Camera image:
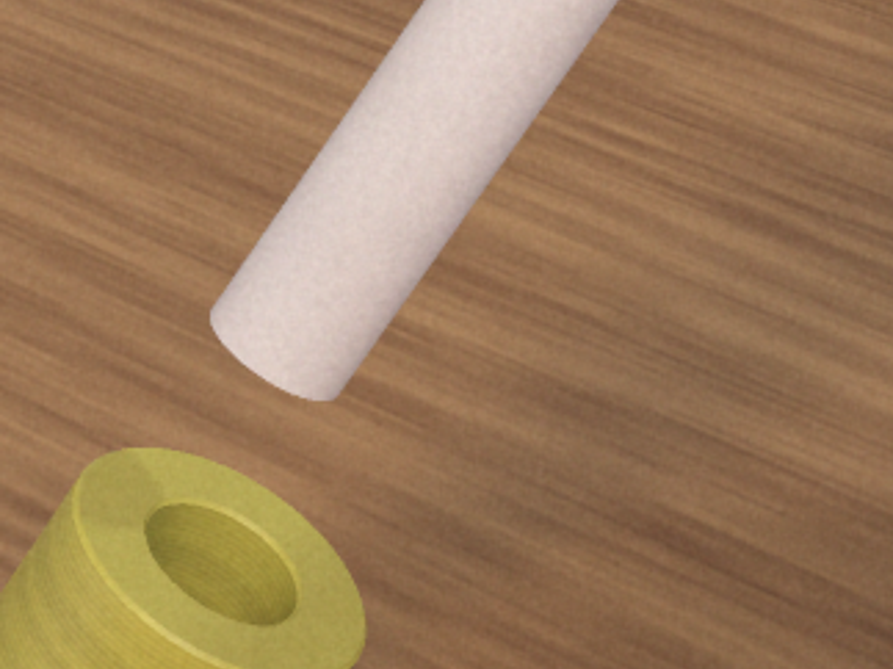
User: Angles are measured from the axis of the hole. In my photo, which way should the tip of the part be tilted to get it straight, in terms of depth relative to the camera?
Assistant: Away from the camera
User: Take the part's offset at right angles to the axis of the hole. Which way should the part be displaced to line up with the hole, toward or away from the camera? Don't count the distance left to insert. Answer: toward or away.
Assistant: toward
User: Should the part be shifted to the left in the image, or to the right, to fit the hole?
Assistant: It should be shifted to the right.
